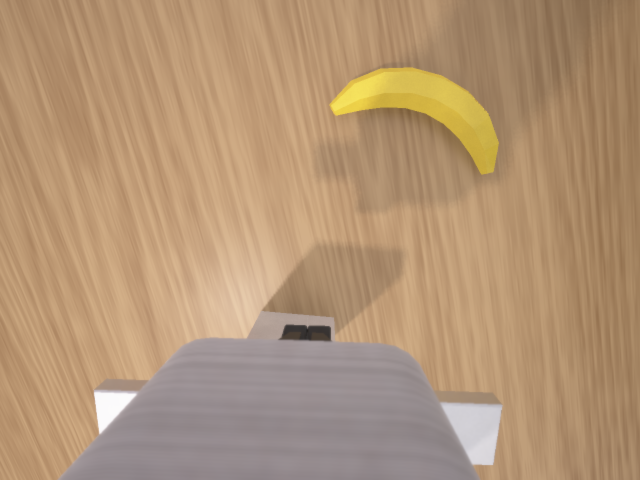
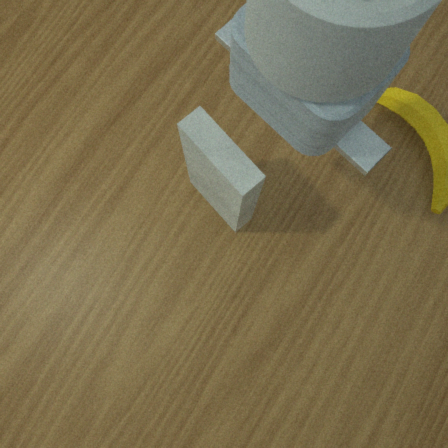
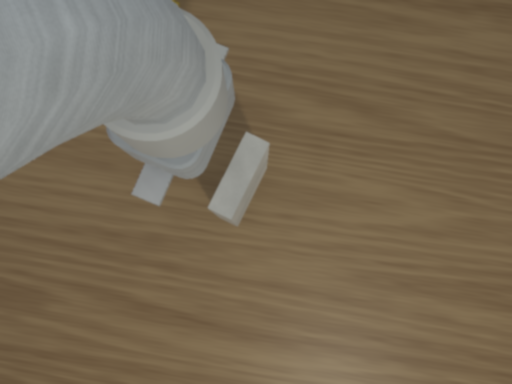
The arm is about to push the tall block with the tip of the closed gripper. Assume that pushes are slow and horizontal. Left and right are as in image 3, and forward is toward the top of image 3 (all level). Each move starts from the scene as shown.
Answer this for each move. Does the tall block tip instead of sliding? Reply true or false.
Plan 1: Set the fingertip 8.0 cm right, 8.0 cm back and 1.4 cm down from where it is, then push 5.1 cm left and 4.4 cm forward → true
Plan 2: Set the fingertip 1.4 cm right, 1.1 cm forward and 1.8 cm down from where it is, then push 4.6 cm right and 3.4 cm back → true
